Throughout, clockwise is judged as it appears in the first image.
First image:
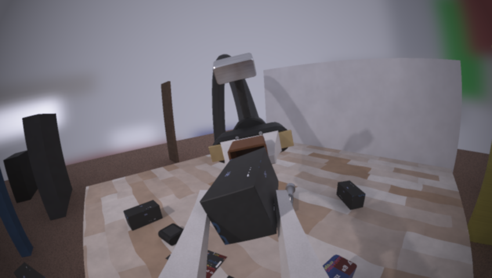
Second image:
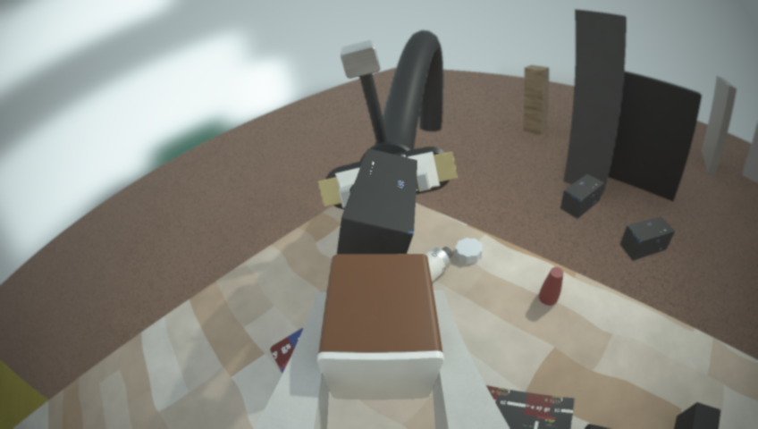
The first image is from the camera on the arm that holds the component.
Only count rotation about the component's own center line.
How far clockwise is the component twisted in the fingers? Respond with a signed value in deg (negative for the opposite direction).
-24
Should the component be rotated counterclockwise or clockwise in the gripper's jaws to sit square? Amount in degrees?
Clockwise, 24°
